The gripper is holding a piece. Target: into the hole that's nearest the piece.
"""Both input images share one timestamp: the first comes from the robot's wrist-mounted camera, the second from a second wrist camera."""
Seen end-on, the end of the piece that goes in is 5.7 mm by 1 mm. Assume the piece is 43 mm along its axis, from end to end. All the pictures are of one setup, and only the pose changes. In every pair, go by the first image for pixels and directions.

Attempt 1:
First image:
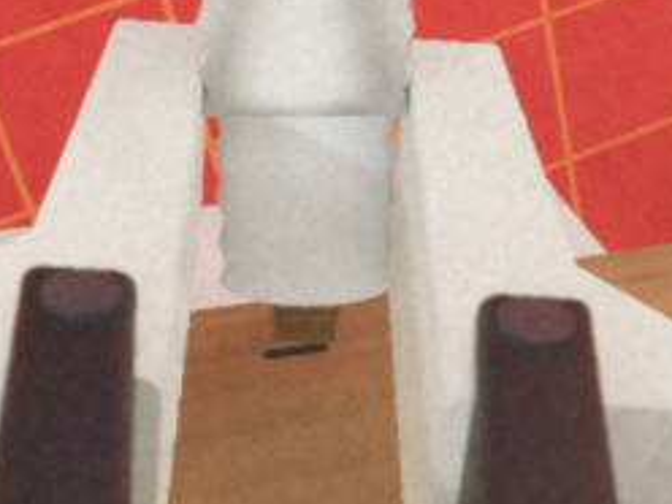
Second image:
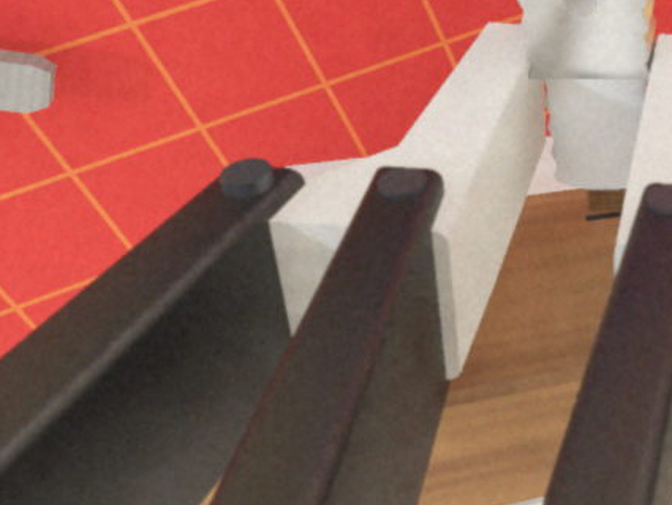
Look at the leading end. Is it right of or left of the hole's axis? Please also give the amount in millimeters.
right, 1 mm
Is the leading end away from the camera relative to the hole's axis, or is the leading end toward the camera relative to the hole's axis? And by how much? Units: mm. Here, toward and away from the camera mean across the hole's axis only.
toward, 2 mm
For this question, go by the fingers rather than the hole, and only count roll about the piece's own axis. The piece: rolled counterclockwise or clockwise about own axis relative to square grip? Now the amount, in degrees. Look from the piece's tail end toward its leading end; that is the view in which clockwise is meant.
0°

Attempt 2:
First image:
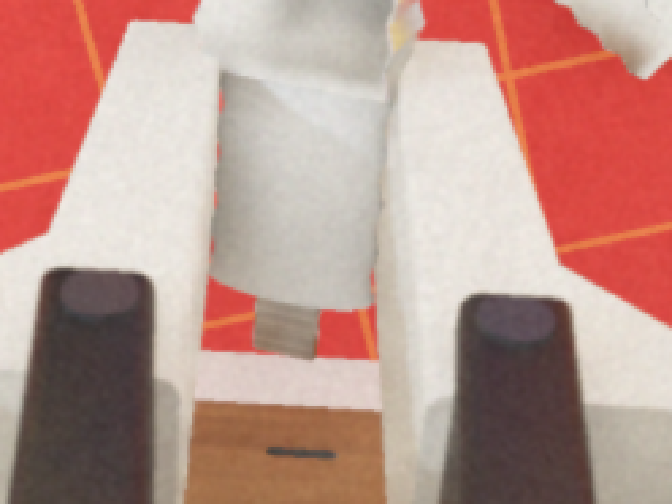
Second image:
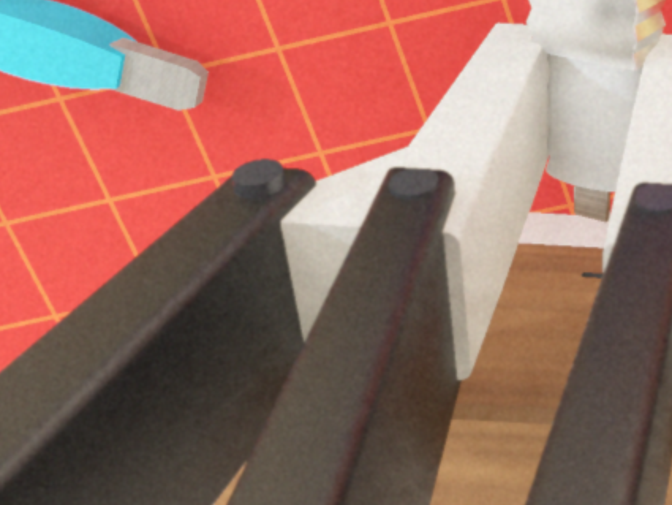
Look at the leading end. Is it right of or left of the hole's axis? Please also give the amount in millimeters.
left, 2 mm
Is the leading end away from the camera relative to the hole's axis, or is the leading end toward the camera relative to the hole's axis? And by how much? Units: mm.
away, 2 mm
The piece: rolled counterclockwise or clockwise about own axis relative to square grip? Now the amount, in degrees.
clockwise, 20°

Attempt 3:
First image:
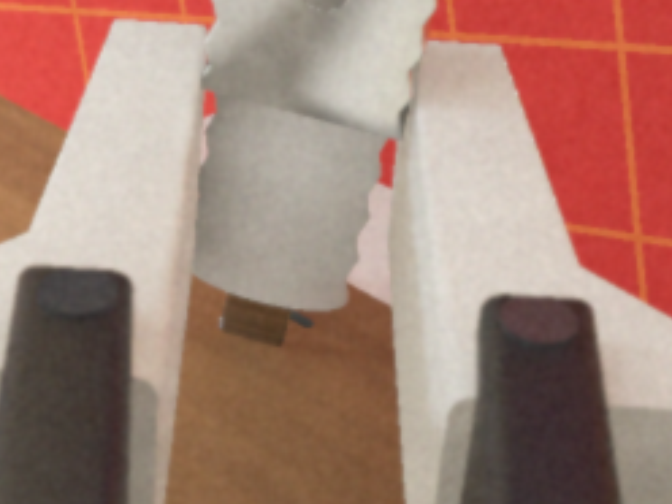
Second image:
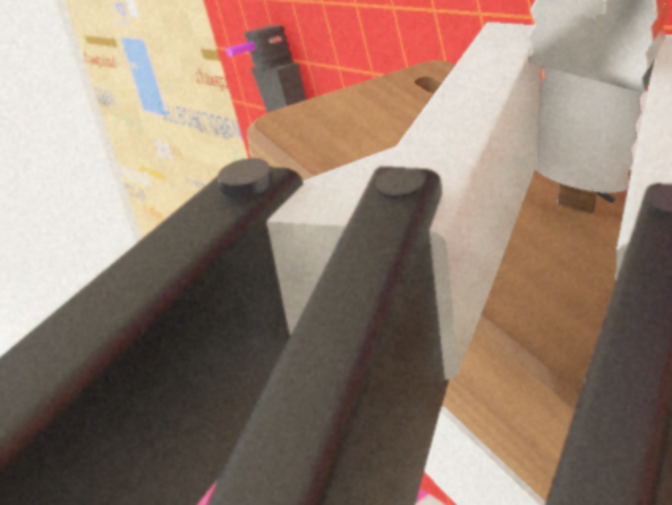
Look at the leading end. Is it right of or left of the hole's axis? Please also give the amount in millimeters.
left, 3 mm
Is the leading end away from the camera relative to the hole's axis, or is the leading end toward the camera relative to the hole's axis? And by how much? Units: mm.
toward, 5 mm
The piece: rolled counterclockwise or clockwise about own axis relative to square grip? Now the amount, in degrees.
clockwise, 10°

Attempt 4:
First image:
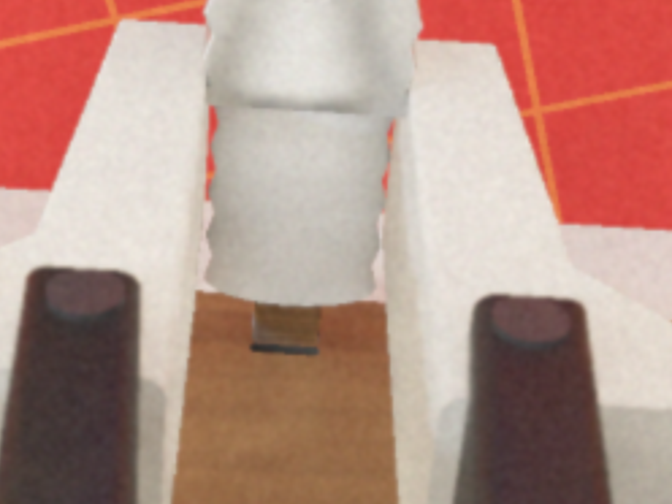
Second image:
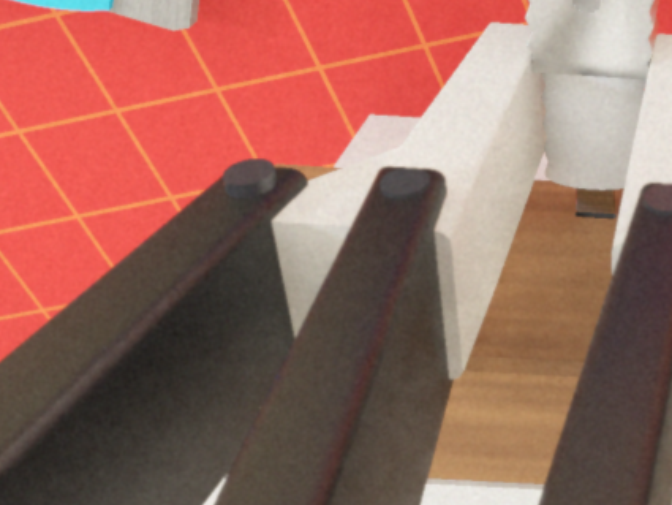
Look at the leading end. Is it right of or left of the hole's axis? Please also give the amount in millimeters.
0 mm
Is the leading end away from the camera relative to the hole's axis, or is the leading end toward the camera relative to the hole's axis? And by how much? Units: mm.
0 mm
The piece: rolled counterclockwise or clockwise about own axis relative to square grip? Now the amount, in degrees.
0°

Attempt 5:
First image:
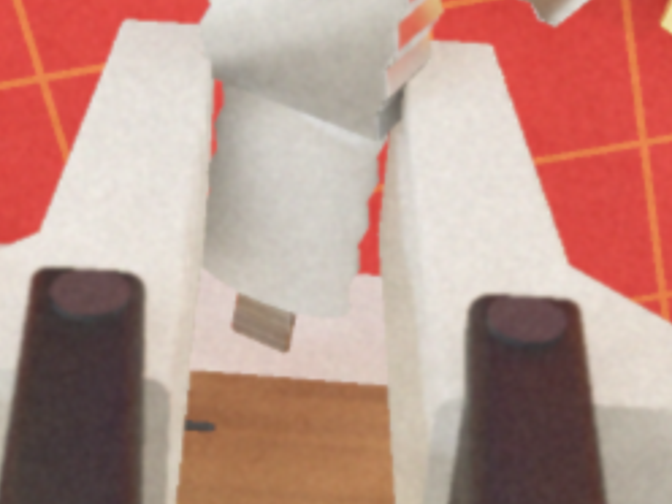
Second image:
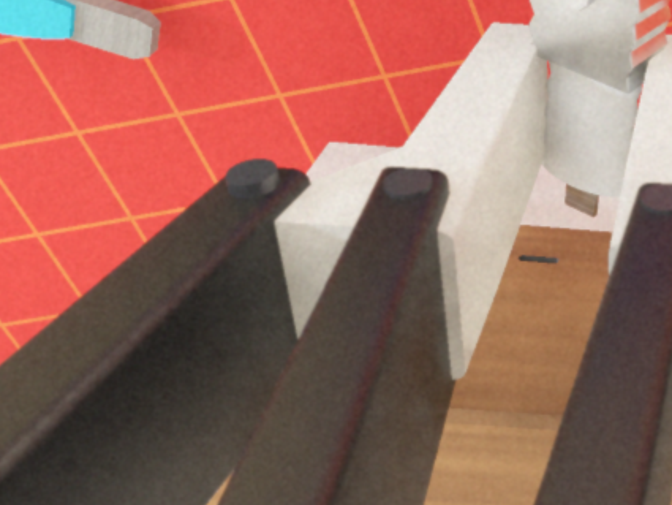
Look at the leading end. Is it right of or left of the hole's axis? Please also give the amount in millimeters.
right, 6 mm
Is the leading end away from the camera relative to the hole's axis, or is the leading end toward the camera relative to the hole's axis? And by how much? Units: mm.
away, 1 mm
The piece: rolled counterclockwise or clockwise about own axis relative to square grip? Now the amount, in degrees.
clockwise, 26°

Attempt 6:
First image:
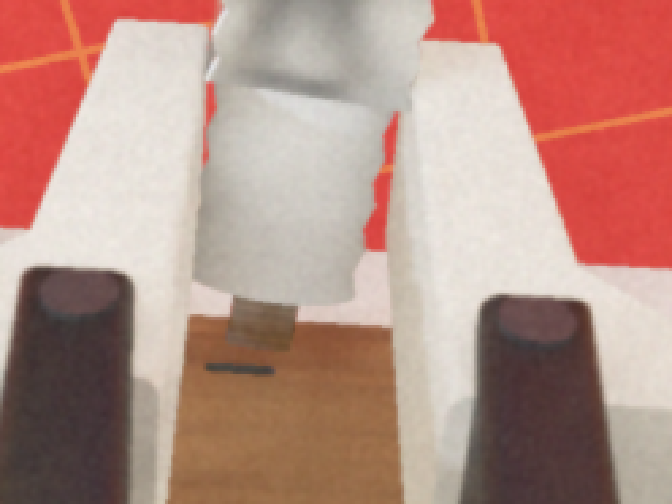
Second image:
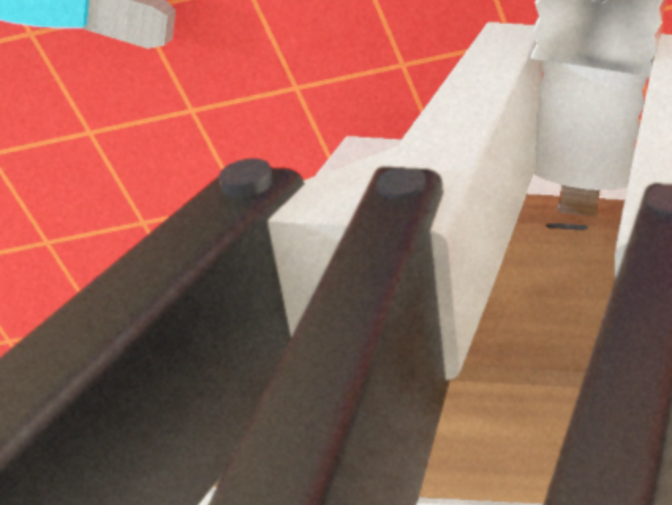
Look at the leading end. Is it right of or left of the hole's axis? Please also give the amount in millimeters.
right, 1 mm
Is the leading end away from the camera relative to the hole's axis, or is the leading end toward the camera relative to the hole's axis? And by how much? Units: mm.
away, 1 mm
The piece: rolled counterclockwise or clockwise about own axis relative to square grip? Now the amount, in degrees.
0°
